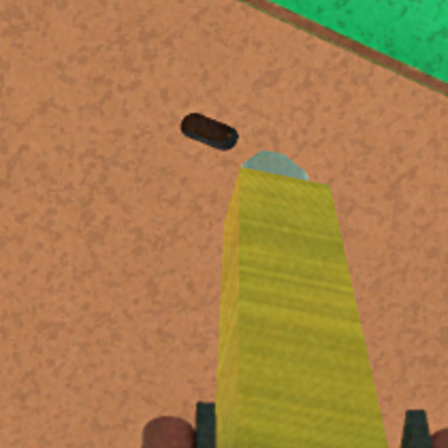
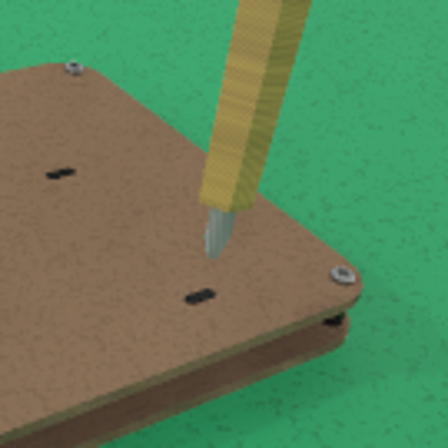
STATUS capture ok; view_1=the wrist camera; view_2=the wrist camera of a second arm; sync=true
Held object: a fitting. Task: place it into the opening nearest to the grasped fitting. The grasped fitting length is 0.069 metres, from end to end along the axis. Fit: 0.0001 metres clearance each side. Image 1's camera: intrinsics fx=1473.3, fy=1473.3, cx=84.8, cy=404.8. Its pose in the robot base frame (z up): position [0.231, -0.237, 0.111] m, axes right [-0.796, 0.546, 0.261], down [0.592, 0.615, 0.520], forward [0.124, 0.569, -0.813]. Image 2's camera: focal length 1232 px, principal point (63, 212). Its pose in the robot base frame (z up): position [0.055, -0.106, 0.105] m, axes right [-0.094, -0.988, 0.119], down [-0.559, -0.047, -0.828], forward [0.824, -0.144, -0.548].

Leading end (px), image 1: (272, 156)
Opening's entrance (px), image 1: (209, 131)
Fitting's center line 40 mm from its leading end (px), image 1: (292, 406)
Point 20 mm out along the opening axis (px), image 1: (281, 212)
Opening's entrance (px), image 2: (200, 296)
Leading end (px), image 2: (212, 257)
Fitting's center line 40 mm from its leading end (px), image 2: (270, 23)
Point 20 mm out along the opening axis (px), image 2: (222, 201)
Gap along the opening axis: 10.6 mm
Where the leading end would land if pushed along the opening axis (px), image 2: (201, 307)
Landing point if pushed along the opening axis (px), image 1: (234, 116)
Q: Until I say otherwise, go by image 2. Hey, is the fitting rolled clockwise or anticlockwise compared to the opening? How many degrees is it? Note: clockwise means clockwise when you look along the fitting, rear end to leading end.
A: Anticlockwise, 16°
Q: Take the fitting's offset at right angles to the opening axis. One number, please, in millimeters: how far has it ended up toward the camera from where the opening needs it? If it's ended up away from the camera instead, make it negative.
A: +2.9 mm
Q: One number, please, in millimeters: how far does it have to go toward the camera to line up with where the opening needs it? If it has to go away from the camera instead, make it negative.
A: -2.9 mm
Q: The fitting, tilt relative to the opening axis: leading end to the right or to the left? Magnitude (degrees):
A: Left, 1°
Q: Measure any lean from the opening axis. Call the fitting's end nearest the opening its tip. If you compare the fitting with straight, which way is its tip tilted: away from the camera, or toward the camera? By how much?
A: Toward the camera, 19 degrees
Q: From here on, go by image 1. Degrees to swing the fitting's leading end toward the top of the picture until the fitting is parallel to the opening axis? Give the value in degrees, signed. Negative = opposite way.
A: -4
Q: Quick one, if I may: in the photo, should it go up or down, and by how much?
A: Down, 1.3 mm
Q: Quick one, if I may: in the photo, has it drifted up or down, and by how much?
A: Up, 1.3 mm
